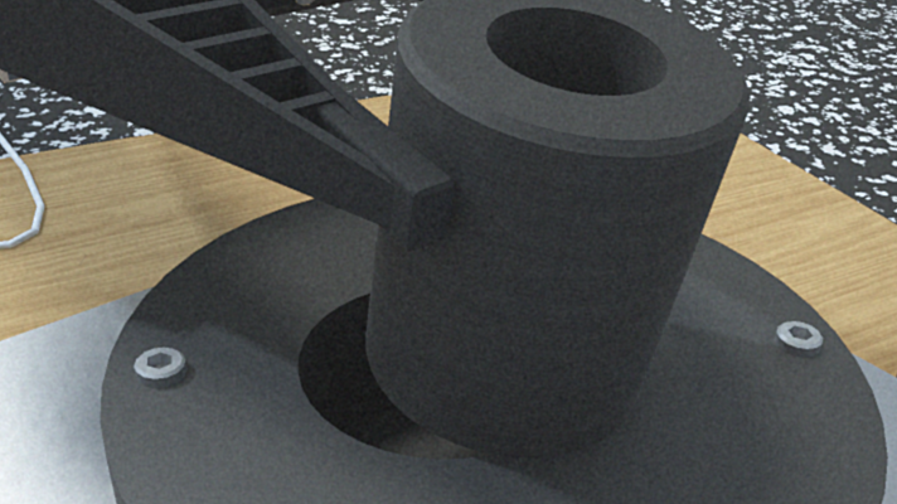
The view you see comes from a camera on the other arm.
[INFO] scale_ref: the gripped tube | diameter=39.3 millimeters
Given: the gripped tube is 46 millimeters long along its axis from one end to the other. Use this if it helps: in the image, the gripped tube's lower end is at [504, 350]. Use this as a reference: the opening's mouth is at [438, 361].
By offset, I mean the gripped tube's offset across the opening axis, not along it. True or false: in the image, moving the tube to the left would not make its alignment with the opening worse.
True
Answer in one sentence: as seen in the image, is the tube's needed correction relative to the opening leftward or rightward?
Its needed correction is leftward.
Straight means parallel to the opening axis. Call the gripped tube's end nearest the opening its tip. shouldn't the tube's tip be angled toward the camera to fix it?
yes
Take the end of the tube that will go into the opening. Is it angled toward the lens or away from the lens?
Away from the lens
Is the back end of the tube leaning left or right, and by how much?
Right, 5°
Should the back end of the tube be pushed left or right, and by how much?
Left, 5°
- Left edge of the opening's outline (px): [300, 350]
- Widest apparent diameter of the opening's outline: 279 px
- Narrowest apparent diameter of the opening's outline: 173 px
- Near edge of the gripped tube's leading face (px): [498, 455]
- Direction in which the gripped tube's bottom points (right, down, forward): [-0.14, 0.73, 0.67]
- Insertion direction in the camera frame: [-0.05, 0.80, 0.60]
